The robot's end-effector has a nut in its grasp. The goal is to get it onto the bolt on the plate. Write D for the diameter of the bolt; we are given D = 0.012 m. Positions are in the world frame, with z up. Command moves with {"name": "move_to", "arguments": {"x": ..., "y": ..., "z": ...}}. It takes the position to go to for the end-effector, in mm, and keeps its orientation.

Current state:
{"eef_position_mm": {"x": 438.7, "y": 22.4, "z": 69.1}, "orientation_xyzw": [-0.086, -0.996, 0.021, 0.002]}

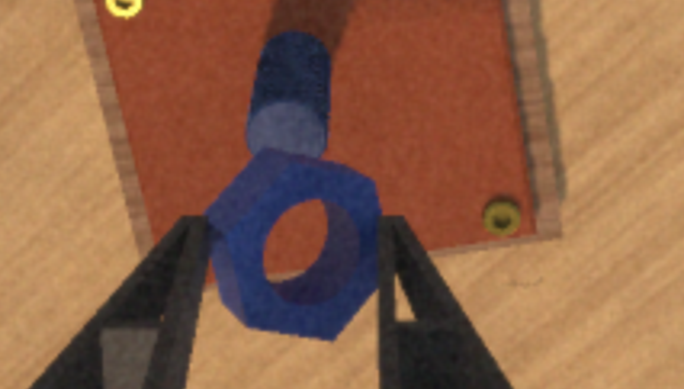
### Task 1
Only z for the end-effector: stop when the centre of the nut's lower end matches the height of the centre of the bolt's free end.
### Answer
{"name": "move_to", "arguments": {"x": 438.7, "y": 22.4, "z": 48.0}}
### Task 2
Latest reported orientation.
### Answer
[-0.086, -0.996, 0.021, 0.002]
